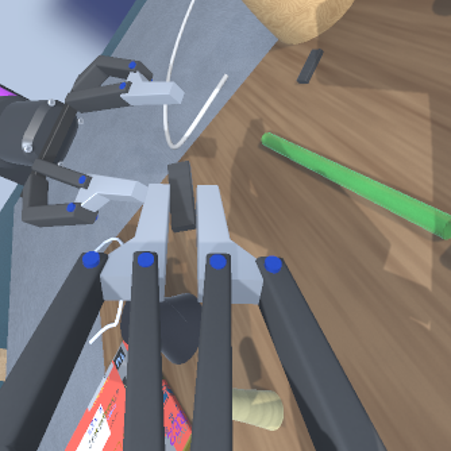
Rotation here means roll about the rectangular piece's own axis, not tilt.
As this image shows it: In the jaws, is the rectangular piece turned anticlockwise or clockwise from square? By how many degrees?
14 deg anticlockwise

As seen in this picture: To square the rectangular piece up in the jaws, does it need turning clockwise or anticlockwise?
clockwise

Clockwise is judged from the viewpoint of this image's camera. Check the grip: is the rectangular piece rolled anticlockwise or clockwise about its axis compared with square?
anticlockwise
